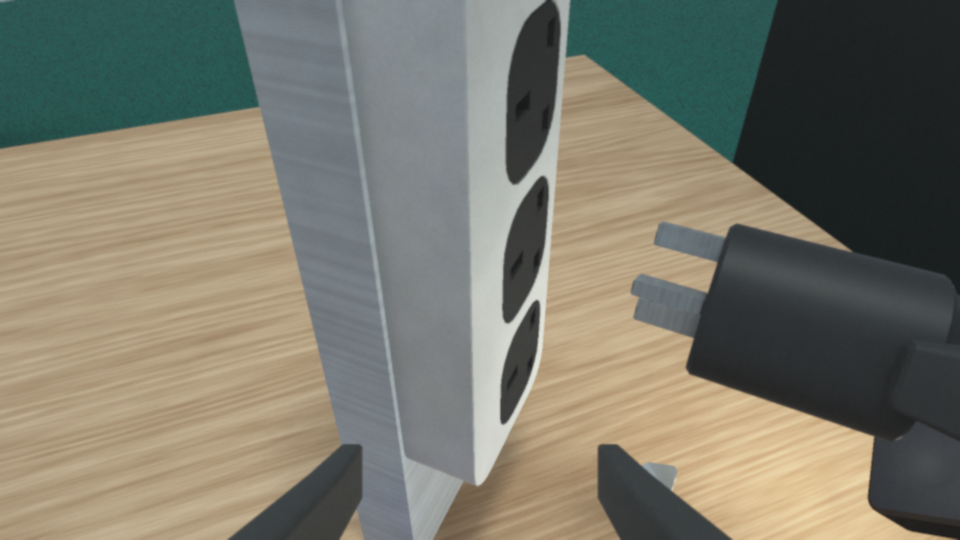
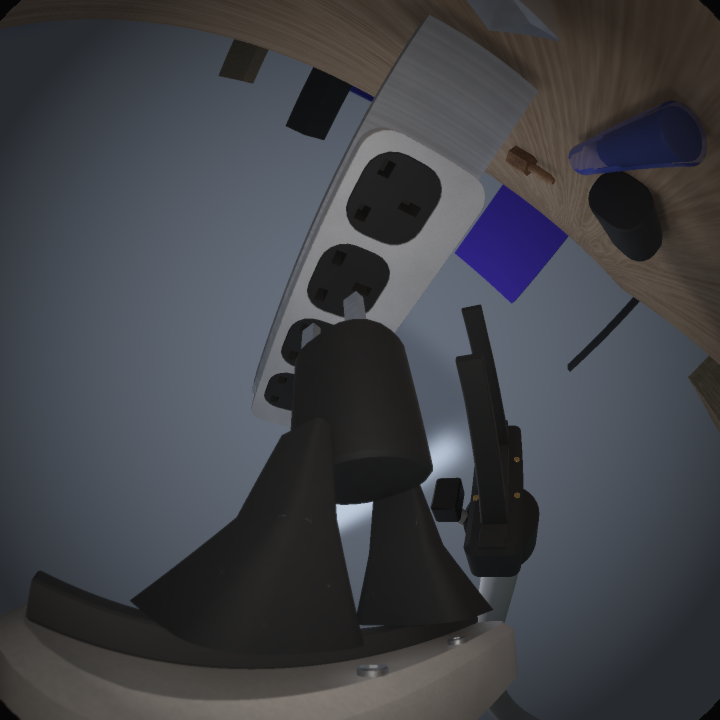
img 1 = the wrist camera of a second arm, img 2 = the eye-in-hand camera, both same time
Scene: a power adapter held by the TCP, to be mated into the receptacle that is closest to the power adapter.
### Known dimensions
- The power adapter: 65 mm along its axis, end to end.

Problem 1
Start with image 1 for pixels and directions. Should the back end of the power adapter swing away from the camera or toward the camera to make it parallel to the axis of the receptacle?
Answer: away

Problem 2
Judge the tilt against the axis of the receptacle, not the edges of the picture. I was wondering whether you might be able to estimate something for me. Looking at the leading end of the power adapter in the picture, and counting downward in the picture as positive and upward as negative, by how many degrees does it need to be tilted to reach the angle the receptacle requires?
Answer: +2°

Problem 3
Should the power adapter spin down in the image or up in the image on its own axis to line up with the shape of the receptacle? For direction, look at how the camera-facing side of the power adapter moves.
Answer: down
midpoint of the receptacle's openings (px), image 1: (526, 250)
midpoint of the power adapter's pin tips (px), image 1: (640, 277)
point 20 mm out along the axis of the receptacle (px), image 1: (595, 268)
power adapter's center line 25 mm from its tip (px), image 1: (737, 305)
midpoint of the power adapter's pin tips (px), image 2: (347, 327)
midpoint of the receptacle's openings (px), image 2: (347, 283)
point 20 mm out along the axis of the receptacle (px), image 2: (348, 307)
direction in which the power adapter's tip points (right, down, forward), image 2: [-0.08, -0.73, 0.68]
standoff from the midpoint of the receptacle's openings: 32 mm
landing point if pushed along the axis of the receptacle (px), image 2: (346, 285)
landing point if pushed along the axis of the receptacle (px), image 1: (526, 247)

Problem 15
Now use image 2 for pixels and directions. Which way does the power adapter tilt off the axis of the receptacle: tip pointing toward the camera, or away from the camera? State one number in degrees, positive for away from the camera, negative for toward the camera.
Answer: -1
